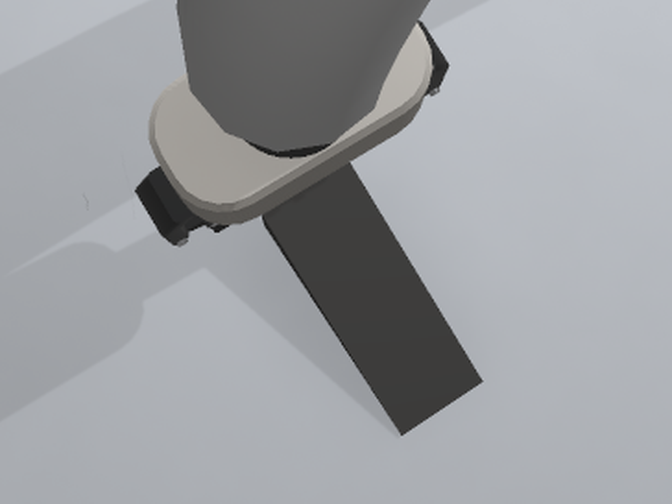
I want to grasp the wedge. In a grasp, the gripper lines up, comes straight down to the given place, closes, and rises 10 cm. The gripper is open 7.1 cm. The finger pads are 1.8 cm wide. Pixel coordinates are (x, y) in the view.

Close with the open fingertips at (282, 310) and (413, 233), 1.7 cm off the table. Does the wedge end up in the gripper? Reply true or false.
true
